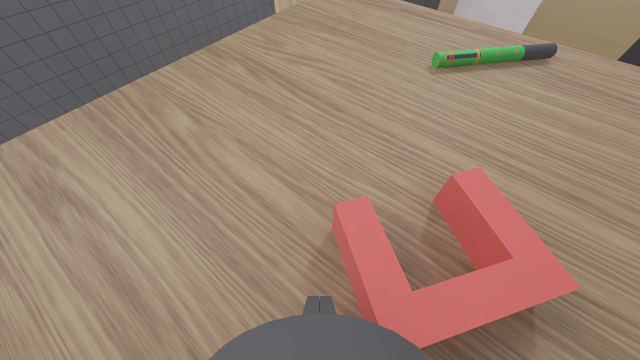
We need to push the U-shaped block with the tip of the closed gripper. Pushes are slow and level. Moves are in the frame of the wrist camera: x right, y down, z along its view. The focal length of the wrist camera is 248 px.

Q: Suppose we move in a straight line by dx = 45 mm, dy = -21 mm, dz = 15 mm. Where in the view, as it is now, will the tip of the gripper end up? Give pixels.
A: (397, 257)

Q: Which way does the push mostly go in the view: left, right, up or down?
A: right

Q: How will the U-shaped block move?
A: It slides, and turns clockwise by about 10° (seen from above).

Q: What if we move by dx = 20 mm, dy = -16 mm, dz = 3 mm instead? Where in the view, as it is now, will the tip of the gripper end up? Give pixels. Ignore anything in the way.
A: (357, 272)

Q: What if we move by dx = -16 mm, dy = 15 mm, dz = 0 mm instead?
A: (288, 334)

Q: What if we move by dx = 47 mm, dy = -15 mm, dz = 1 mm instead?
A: (409, 277)

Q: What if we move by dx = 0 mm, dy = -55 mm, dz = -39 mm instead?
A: (319, 209)

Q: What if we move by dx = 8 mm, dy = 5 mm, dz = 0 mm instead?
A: (333, 316)

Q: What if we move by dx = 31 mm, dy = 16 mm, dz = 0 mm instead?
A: (379, 336)
